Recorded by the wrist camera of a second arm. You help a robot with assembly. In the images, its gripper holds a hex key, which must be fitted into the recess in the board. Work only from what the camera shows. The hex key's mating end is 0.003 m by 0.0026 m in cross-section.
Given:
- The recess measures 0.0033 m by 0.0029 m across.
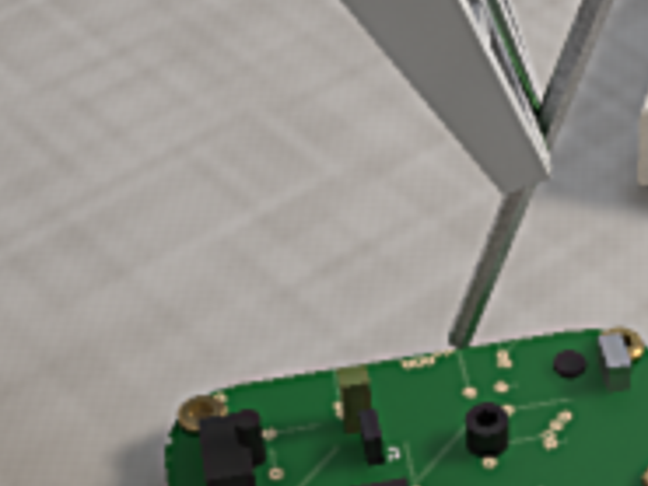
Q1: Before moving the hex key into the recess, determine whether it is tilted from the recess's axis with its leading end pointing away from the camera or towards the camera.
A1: Away
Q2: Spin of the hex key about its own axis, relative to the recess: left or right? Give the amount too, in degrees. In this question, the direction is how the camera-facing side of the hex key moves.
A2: Can't tell exactly from this view: somewhere between 47 degrees left and 0 degrees. I'd look again from closer, or from another side.
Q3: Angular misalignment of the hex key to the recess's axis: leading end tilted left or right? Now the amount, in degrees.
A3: Left, 16 degrees
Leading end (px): [458, 341]
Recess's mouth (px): [486, 418]
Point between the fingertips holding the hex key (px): [525, 149]
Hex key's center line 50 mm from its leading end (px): [580, 42]
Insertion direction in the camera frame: [-0.01, 0.68, 0.73]
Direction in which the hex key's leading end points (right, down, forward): [-0.29, 0.58, 0.76]
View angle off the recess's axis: 43 degrees
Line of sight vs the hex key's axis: 41 degrees
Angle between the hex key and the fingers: 40 degrees
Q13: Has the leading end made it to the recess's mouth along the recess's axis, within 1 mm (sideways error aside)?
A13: No
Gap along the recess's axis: 14.6 mm
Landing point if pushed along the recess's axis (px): [462, 421]
